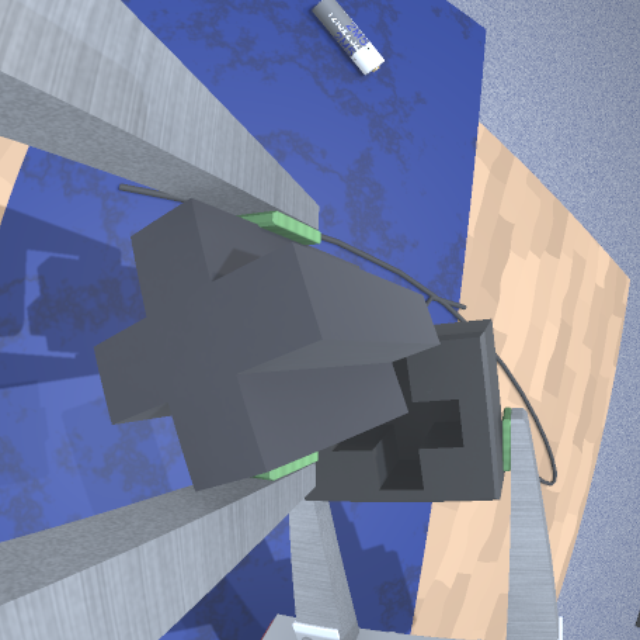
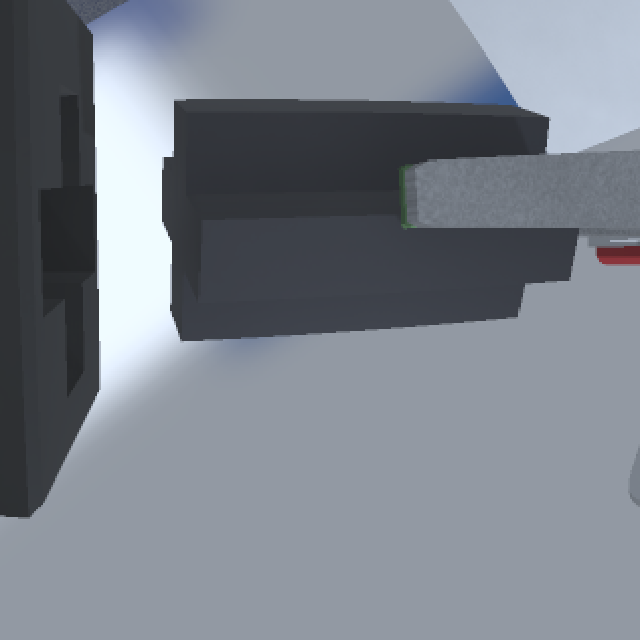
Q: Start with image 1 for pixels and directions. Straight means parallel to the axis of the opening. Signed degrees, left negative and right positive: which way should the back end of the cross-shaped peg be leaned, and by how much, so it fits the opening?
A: +1.9°
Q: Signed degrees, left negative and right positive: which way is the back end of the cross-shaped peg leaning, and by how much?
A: -1.9°
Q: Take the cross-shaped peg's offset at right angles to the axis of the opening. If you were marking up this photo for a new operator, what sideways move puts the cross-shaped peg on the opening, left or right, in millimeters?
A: Right, 3.6 mm
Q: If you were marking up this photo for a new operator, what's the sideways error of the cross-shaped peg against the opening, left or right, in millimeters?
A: Left, 3.6 mm
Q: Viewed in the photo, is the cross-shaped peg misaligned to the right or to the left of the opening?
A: Left
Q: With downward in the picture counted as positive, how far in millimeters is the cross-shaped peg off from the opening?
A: -21.0 mm
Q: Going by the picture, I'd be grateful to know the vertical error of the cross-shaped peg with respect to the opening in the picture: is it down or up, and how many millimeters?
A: Up, 21.0 mm
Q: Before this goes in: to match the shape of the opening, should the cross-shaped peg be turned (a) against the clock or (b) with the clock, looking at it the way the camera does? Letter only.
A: b
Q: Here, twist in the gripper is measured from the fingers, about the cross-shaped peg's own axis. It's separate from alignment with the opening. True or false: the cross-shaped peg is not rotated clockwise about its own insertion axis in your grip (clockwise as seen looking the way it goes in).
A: True
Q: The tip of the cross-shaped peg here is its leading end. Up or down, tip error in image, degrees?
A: Down 10.9°
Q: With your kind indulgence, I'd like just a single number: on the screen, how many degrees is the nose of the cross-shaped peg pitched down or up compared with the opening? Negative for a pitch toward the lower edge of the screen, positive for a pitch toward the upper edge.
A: -10.9°
